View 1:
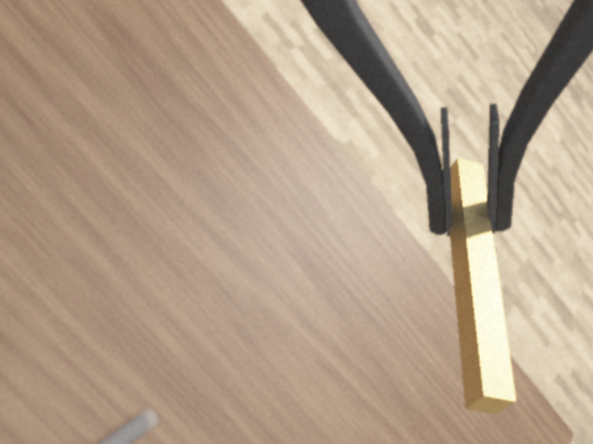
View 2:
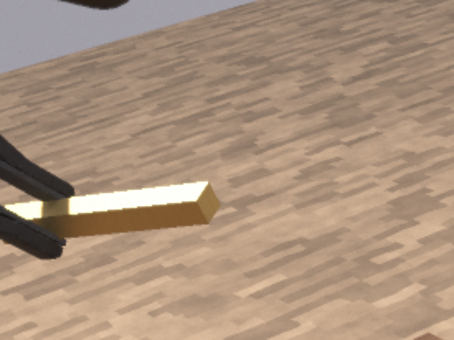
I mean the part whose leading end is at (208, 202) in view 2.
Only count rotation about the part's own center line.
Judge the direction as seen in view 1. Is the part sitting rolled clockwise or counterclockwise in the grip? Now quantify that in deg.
Clockwise, 30°
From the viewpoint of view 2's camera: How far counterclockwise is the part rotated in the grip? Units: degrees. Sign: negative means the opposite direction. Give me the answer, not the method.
-30
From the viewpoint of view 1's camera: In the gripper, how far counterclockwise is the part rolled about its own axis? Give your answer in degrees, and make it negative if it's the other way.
-30
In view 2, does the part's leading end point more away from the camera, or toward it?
Toward
